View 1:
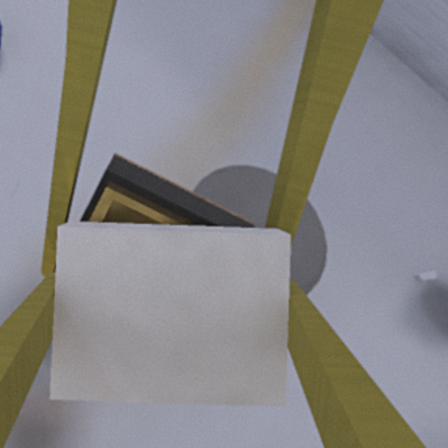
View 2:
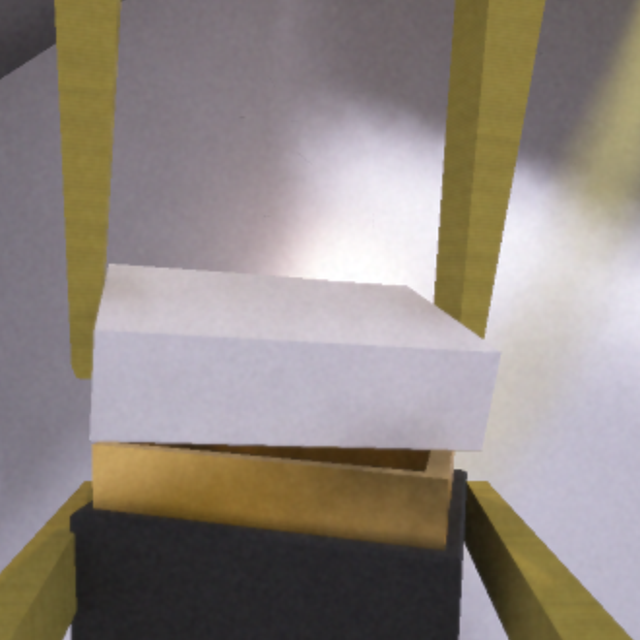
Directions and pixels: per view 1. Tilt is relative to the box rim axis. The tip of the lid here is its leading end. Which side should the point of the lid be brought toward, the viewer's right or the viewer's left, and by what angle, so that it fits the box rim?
The viewer's left, 2.1°
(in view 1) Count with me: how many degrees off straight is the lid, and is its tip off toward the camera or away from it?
10.4 degrees, away from the camera.
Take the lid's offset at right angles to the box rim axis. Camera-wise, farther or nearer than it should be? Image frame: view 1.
Farther
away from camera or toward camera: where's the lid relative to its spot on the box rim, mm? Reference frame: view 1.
away from camera, 2.1 mm
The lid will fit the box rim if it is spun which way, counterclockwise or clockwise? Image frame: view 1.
clockwise
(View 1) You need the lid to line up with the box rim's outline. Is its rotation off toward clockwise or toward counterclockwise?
It's off toward counterclockwise.
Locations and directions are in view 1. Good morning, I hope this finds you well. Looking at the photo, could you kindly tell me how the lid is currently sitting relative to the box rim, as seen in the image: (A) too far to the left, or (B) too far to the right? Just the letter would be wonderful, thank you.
B
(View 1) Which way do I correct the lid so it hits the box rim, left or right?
left
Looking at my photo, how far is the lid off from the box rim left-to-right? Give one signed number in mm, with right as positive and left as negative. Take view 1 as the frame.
+2.7 mm
